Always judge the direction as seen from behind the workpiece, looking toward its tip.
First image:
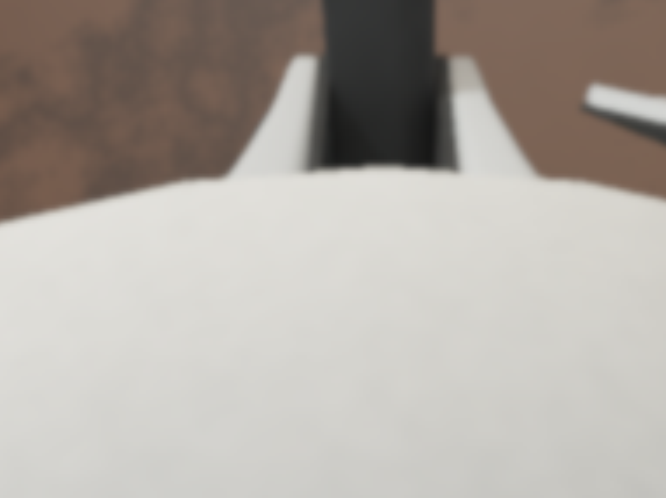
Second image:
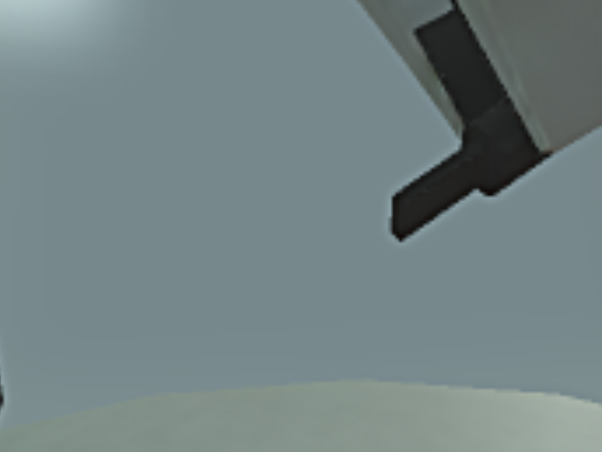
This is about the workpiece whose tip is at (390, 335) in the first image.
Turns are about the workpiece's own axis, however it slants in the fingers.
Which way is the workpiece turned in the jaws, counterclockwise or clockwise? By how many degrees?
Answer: Clockwise, 31°

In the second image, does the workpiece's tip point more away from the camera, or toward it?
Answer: Toward

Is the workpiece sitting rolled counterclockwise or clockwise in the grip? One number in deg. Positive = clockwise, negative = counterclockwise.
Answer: +31
